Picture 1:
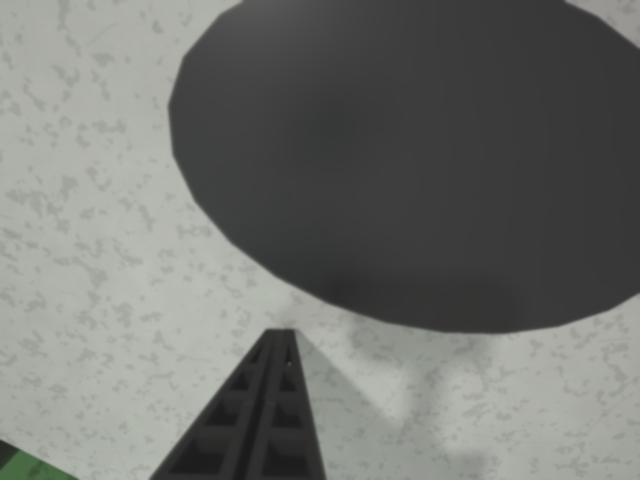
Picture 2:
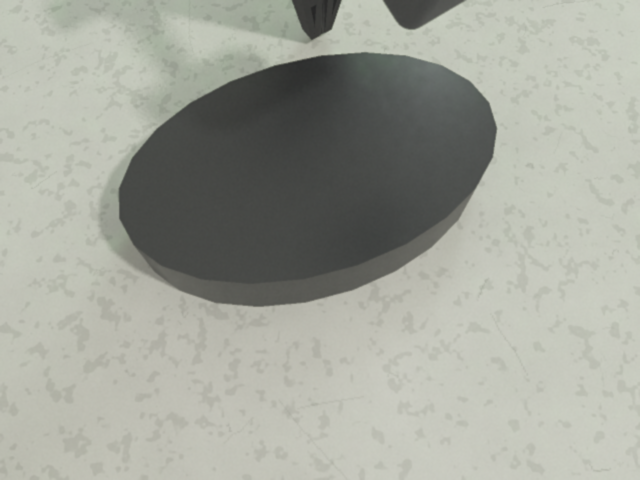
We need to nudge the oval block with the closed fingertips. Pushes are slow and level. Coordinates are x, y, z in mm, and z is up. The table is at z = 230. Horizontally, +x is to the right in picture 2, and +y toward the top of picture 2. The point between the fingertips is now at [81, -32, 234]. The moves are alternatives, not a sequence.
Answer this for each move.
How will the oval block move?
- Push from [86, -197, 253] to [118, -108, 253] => It slides, and turns counterclockwise by about 30° (seen from above).
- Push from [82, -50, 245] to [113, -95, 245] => It slides, and turns clockwise by about 30° (seen from above).
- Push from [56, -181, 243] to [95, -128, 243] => It slides, and turns counterclockwise by about 25° (seen from above).
